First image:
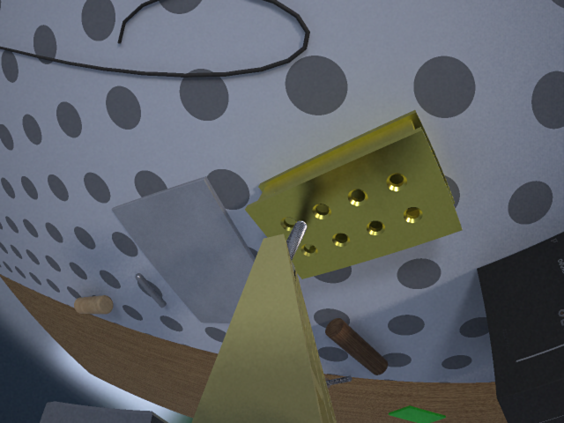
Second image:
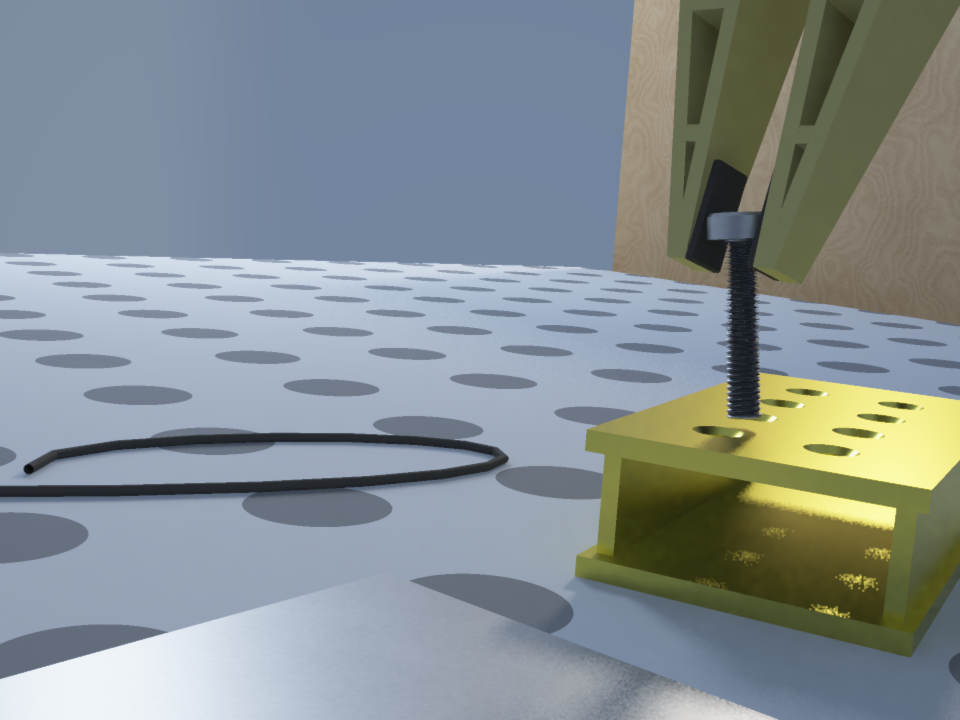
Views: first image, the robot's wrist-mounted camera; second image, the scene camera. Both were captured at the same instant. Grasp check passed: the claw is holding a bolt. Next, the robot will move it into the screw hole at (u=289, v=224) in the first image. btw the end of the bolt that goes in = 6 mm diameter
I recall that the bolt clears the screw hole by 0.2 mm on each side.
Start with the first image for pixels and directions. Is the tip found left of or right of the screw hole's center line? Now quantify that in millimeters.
right, 6 mm
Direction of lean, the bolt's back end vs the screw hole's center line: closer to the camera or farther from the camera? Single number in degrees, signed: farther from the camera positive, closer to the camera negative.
-5
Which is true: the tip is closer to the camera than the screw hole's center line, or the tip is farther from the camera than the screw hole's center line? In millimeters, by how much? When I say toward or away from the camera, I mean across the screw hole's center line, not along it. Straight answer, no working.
closer, 3 mm
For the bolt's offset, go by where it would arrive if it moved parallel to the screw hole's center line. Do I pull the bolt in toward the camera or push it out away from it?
Push it out away from the camera, 3 mm.
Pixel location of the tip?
(301, 225)
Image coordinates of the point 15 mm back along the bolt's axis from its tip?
(292, 244)
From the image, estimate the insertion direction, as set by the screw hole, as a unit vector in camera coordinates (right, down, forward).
[0.26, -0.59, 0.76]
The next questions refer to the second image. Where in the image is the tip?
(744, 417)
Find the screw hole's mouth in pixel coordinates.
(718, 431)
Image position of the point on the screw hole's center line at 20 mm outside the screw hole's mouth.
(730, 311)
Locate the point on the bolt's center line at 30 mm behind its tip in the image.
(741, 239)
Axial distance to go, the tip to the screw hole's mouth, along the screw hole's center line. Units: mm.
2 mm
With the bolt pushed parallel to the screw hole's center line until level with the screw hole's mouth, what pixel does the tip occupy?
(742, 428)
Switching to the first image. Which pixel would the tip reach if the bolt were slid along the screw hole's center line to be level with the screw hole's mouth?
(302, 223)
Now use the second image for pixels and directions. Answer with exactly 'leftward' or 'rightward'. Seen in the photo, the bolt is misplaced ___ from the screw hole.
rightward
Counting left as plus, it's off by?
-4 mm
